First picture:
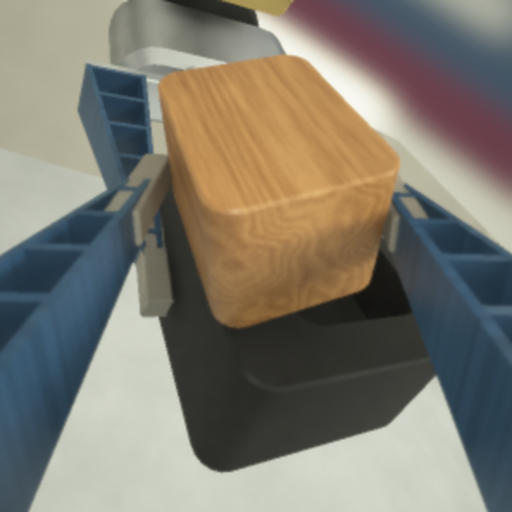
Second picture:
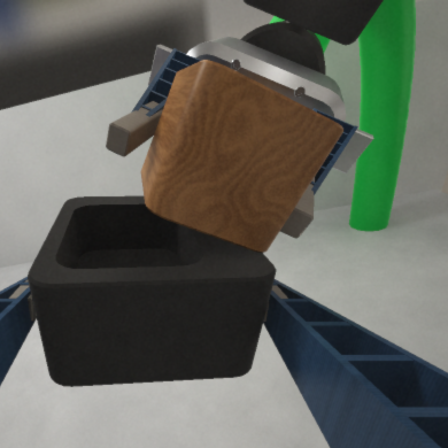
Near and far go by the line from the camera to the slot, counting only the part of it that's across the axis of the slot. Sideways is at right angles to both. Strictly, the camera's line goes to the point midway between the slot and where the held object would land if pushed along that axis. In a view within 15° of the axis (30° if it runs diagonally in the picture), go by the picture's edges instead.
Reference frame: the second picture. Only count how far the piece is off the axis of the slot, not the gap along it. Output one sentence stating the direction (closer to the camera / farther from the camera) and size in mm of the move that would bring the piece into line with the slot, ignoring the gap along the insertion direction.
Move it 4.5 mm closer to the camera.
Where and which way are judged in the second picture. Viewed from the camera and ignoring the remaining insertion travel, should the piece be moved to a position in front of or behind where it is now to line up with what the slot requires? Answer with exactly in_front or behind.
in_front
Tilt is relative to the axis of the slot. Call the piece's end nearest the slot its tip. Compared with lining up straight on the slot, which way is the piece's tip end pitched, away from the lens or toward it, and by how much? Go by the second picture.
Toward the lens, 2°
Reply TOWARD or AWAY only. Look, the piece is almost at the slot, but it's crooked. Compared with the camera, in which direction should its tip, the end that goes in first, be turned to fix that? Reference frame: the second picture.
AWAY
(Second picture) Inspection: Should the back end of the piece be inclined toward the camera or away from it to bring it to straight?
The back end should be inclined 2° toward the camera.
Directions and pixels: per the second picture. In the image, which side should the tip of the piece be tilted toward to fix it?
Right
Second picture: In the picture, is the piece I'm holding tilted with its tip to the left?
Yes
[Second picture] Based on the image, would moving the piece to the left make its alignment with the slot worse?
No
